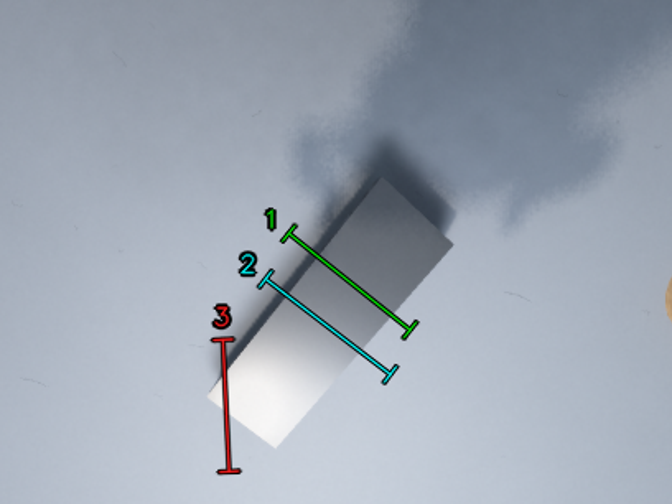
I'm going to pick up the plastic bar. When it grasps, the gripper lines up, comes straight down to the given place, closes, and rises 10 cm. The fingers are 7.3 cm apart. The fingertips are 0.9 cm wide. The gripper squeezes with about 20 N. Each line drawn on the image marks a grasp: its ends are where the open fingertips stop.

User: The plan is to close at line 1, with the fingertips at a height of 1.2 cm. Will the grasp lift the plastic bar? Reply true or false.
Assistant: true
